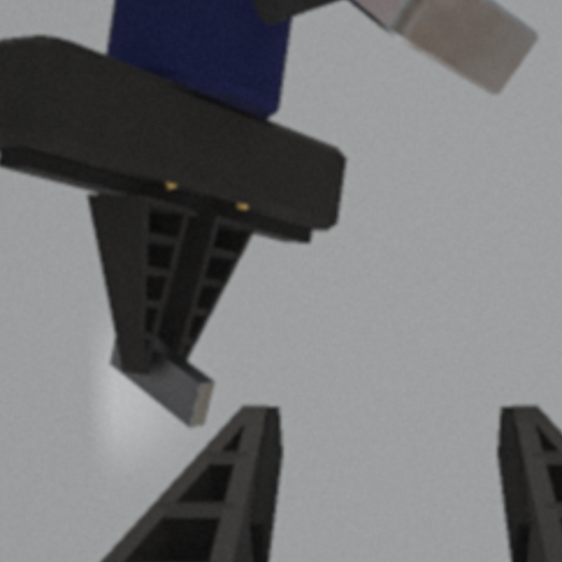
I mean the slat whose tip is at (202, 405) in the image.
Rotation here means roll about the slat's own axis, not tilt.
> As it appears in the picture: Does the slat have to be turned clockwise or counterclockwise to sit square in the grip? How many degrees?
clockwise, 13°

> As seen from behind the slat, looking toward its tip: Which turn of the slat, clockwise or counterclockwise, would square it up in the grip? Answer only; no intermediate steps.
counterclockwise

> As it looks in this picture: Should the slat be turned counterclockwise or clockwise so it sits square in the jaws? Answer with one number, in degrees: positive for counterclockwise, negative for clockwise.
-13

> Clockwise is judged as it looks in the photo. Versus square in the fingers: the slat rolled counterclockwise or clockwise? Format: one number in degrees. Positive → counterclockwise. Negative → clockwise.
+13
